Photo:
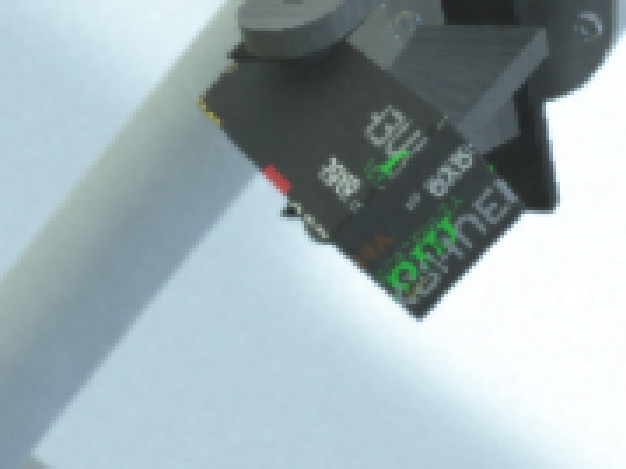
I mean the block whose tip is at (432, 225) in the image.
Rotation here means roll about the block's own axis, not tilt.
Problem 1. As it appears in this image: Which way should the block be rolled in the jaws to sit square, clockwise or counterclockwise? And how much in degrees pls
clockwise, 25.4°
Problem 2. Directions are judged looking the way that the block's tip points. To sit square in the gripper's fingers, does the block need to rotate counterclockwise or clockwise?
counterclockwise
